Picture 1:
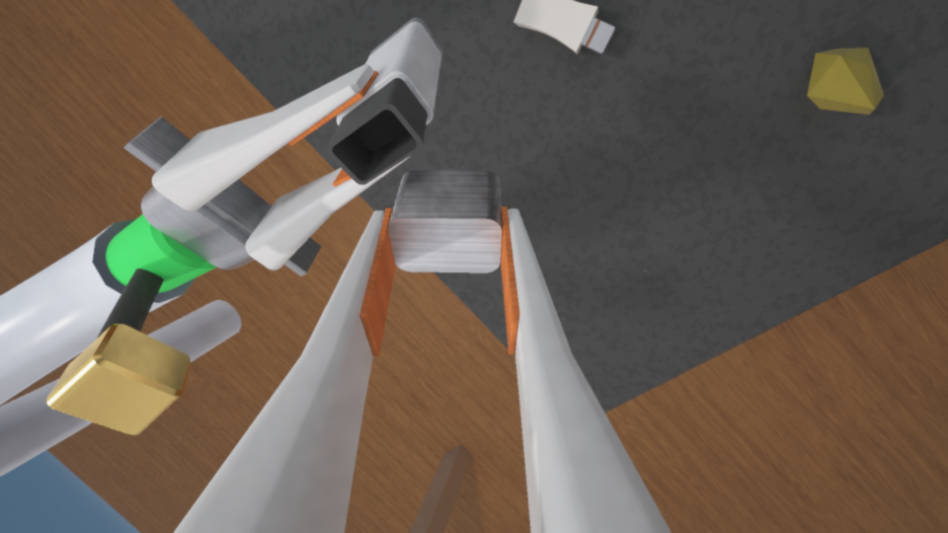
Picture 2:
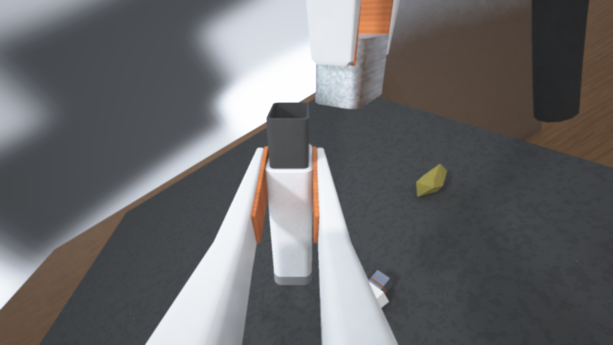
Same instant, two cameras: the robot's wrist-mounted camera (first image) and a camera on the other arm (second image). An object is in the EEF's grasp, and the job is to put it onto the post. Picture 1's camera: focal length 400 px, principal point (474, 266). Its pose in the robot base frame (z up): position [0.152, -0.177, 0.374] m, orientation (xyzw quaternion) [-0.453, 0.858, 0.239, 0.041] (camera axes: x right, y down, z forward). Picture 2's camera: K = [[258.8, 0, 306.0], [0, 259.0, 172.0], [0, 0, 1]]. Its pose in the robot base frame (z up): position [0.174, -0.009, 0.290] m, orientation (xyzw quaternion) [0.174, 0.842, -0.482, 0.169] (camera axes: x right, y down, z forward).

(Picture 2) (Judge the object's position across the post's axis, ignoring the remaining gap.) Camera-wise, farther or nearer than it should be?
Farther
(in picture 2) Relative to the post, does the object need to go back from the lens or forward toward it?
Forward toward the lens, 11.6 mm.
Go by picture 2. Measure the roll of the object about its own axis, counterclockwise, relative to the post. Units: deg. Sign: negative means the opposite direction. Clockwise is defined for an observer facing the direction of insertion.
-33
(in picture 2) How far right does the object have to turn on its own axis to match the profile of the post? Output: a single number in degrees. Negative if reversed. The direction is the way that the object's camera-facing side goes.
33
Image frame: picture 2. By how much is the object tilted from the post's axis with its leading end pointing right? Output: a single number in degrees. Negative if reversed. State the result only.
1
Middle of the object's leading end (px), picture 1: (451, 197)
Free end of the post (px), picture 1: (374, 147)
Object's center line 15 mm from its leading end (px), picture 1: (448, 226)
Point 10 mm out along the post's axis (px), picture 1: (368, 164)
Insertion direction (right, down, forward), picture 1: [-0.01, -0.70, 0.72]
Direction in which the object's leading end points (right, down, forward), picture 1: [0.03, -0.70, 0.71]
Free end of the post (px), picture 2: (289, 109)
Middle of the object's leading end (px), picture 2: (349, 98)
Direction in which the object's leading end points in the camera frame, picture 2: [0.02, 0.86, 0.51]
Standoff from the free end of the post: 2.6 mm
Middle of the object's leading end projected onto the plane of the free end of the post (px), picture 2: (349, 103)
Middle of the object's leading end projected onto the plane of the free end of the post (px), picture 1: (452, 193)
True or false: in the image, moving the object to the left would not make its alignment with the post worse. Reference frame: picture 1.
True
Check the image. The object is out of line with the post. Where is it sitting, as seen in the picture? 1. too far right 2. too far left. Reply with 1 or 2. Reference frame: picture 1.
1
